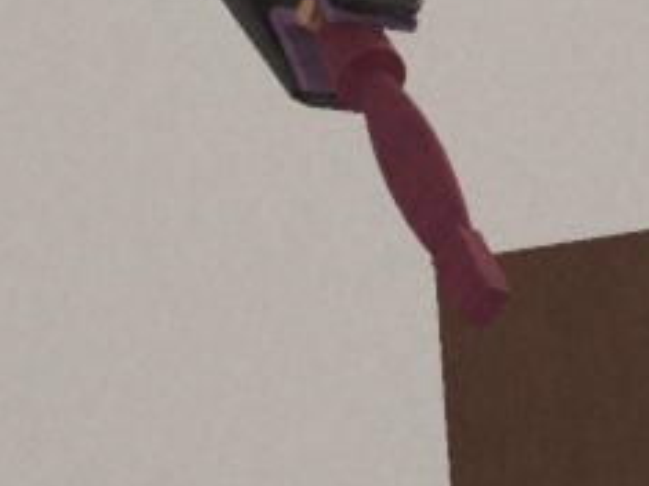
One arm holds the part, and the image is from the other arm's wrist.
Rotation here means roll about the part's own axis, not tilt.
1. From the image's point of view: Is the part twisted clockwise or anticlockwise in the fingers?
Clockwise
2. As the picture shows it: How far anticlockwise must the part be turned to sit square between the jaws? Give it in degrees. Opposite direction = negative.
12.9
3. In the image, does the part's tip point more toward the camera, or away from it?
Toward
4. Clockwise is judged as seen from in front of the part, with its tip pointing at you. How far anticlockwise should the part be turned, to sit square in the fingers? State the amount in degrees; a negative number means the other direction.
12.9
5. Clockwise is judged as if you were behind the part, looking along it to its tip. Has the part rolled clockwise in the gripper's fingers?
No
